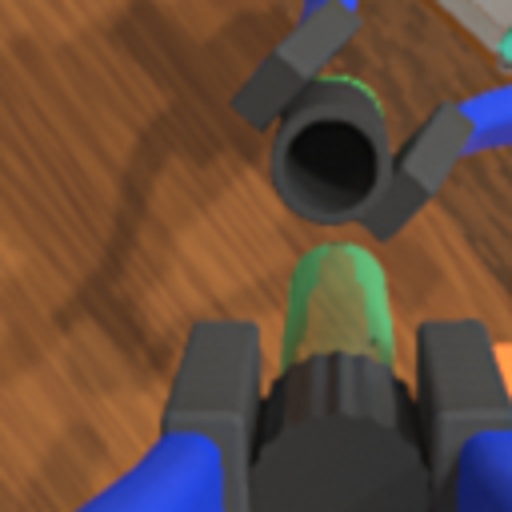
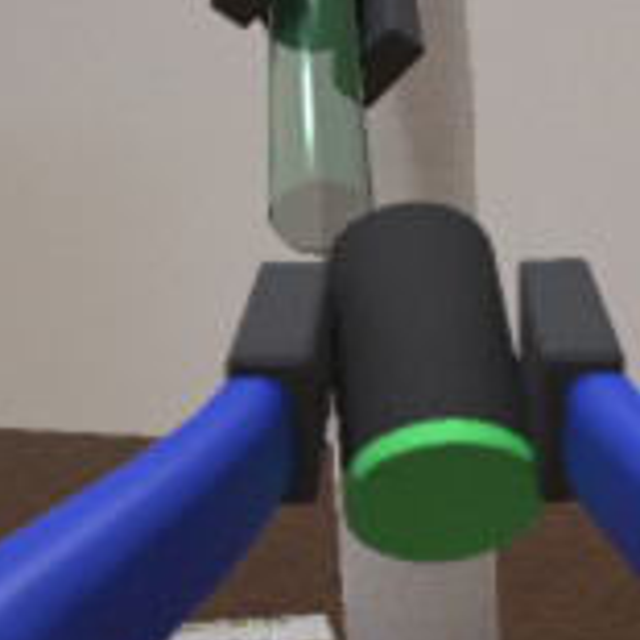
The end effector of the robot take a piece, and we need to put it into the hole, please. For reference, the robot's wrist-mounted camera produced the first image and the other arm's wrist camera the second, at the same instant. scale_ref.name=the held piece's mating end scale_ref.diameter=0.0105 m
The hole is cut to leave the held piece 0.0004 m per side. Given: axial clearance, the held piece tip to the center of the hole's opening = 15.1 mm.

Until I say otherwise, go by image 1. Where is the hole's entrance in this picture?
[331, 166]
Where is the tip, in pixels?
[337, 287]
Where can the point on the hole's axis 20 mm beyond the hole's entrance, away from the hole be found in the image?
[330, 204]
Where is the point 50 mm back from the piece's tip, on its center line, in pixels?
[339, 488]
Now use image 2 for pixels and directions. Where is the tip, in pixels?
[321, 218]
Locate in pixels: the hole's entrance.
[410, 263]
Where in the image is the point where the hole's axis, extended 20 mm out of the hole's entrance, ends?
[391, 124]
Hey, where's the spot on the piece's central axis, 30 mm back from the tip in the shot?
[312, 48]
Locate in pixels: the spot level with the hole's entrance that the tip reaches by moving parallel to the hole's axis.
[328, 328]
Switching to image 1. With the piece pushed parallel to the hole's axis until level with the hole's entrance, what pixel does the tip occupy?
[337, 251]
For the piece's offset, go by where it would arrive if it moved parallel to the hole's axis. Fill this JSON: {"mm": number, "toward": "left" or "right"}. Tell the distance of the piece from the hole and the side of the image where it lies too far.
{"mm": 0.6, "toward": "right"}
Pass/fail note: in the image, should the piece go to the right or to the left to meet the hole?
To the left
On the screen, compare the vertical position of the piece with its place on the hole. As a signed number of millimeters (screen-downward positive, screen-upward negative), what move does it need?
-10.3 mm
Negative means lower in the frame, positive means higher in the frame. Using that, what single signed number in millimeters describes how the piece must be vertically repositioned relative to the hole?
+10.3 mm
